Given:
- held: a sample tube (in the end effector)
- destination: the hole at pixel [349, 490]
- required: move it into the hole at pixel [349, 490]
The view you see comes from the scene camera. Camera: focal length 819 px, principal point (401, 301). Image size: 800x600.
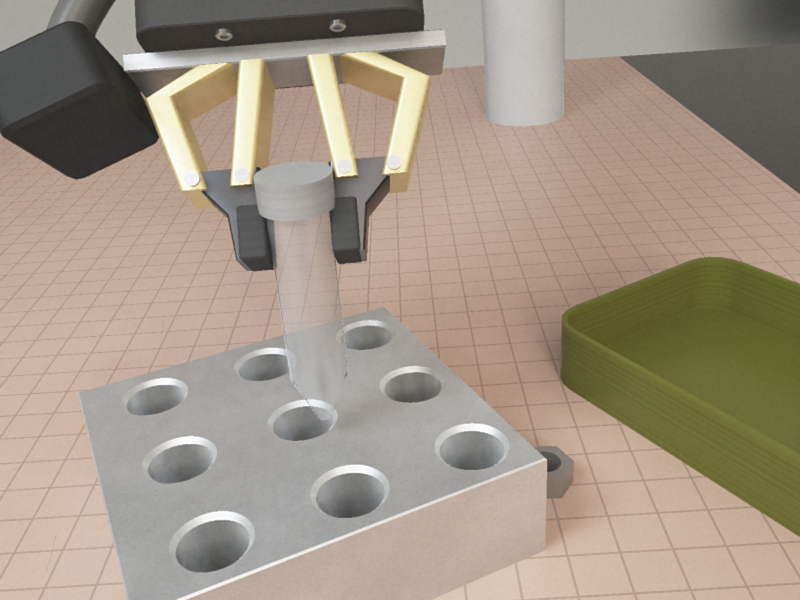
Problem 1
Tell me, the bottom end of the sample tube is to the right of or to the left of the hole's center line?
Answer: Left

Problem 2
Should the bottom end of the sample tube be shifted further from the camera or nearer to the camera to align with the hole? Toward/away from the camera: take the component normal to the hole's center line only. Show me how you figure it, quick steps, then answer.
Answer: Tip at (324, 416), hole at (349, 490)
Gap along the axis ≈ 8.1 mm
Pushed straight in, it lands at (327, 435)
Its miss has a component of 58.0 px further from the camera
Scale that way ≈ 1.86 px/mm
Offset = 58.0 / 1.86 = 31.2 mm
Answer: Nearer
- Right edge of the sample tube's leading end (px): (331, 415)
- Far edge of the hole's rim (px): (346, 468)
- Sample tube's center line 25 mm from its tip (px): (316, 354)
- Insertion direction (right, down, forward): [0.07, 0.89, 0.46]
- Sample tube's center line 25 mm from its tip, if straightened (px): (316, 354)
